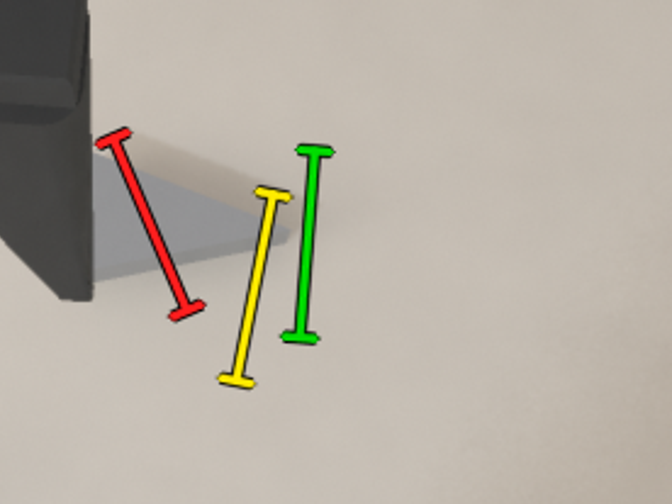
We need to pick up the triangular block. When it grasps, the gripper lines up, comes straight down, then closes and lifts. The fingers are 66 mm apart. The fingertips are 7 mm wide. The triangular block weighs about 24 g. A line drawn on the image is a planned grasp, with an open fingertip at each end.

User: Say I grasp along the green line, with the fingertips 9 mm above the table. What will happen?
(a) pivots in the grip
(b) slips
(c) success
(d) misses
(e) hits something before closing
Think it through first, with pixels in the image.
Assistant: Open fingertips: [299, 337] and [314, 150]
Way in: clear.
Between the pads: nothing. They close 3 mm to the side of it.
Answer: d
